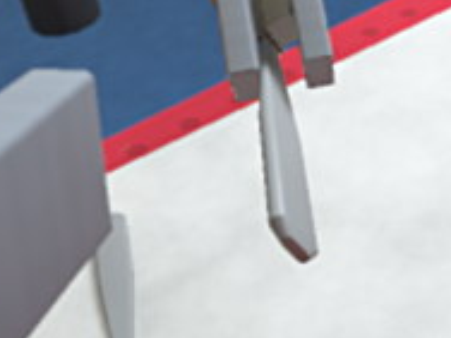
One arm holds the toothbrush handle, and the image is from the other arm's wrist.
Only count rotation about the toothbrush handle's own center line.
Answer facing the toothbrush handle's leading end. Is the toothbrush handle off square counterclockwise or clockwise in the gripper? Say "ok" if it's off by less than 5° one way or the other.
Counterclockwise
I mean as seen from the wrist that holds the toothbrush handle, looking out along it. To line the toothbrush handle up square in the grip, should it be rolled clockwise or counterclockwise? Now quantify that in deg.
Counterclockwise, 25°
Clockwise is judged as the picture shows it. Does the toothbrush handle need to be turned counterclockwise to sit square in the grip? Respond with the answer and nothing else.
No
